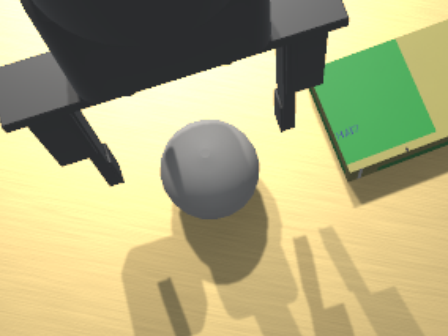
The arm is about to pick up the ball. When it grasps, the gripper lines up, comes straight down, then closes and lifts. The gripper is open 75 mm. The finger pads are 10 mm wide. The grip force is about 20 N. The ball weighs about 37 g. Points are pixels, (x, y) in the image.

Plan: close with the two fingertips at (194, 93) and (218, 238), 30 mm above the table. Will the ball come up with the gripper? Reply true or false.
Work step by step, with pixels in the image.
Way in: clear.
The fingers overlap it by 19 mm from their tips.
Width at the pads: 46 mm
Once gripped, the pads press on it about 10° from head-on.
Weight: about 37 g
Center of mass: (210, 169), 1 mm horizontally from the middle of where it's gripped
The pads can hold that.
Answer: true
